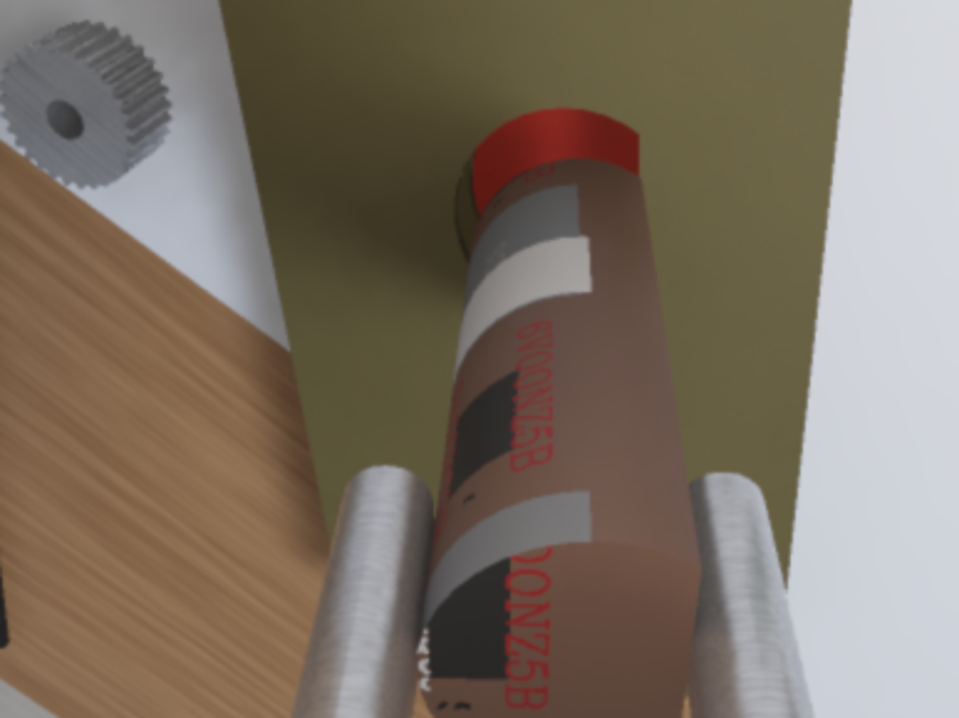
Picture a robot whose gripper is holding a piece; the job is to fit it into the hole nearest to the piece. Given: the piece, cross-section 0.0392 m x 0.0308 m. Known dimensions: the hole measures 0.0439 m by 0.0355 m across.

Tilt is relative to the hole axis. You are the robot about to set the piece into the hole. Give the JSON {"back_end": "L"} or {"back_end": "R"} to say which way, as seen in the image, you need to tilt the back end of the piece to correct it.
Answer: {"back_end": "L"}
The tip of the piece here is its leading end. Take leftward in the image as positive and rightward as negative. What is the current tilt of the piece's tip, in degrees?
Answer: 8°
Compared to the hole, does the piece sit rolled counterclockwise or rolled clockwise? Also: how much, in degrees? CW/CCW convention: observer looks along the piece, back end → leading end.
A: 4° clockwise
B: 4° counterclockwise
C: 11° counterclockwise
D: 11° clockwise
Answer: A
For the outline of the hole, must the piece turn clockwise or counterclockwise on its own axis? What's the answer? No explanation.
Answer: Counterclockwise
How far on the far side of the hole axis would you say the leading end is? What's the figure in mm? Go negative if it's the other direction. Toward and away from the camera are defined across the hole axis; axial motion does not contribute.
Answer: 3
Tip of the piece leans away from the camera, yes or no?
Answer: Yes
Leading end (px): (575, 260)
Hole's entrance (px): (567, 223)
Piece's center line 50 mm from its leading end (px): (580, 404)
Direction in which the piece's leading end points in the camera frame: [0.01, -0.61, 0.79]
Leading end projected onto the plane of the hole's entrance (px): (580, 245)
